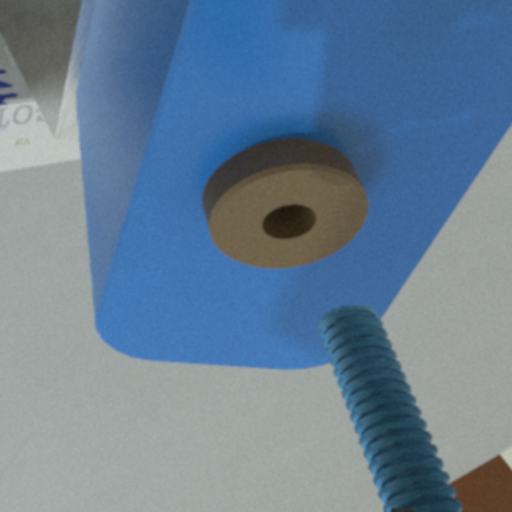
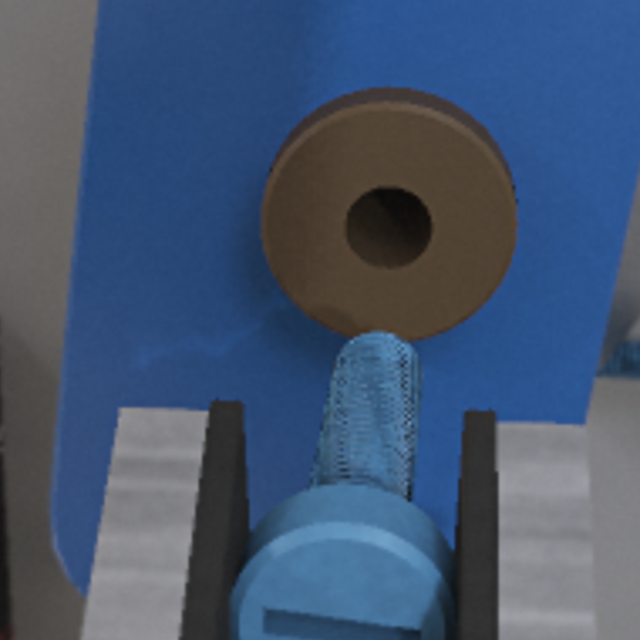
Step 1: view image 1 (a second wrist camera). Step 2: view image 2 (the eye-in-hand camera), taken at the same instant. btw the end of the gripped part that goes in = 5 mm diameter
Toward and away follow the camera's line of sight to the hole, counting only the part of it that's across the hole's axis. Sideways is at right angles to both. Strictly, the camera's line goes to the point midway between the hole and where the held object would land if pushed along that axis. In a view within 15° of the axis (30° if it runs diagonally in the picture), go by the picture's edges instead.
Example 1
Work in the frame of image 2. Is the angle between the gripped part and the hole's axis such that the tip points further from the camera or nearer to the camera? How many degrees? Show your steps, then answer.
If it were straight, the gripped part would be seen about 24° from end-on
It's seen about 21° from end-on
Its tail end leans 24 - 21 = 3° nearer to the camera, so its tip points further from the camera
Answer: 3 degrees further
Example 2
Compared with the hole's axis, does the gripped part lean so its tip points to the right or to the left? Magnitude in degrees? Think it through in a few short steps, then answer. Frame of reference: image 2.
Tip at x=378, y=372
20 mm back along its center line: x=355, y=531
If it were straight, that would be at x=365, y=549
The difference has a component of 11.0 px to the left
At about 22.0 px/mm, that's 11.0 / 22.0 = 0.5 mm
Its tail end leans asin(0.5 / 20) = 1° that way, so its tip points to the right
Answer: 1 degree right
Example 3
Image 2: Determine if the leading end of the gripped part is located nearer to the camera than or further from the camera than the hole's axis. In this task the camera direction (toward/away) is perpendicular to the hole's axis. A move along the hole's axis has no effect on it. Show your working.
Image 2: tip at x=378, y=372, hole at x=388, y=227
Image 1: tip at x=347, y=319, hole at x=289, y=222
Let g be the gap along the axis, d the offset away from image 2's camera, and s the offset to the right in image 2
s ≈ 0.1 mm
In image 2 it looks 7.9 mm out along the axis: 0.33 g + 0.94 d = 7.9
In image 1 it looks 8.3 mm out along the axis: 0.8 g - 0.54 d - 0.26 s = 8.3
Solving: g = 13.0 mm, d = 3.8 mm
Answer: further
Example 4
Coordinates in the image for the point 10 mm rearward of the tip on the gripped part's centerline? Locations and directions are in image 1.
x=400, y=453
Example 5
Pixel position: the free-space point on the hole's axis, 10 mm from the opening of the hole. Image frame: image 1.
x=323, y=314
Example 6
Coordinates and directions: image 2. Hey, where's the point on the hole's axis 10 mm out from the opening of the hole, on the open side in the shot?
x=384, y=287
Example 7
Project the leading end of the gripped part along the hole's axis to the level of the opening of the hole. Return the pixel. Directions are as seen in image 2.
x=385, y=287
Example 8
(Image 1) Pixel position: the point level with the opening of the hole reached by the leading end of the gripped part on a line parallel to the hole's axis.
x=298, y=195
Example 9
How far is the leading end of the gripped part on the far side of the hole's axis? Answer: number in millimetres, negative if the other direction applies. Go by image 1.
-3.4
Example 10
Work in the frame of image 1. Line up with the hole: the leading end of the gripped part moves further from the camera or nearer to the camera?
further
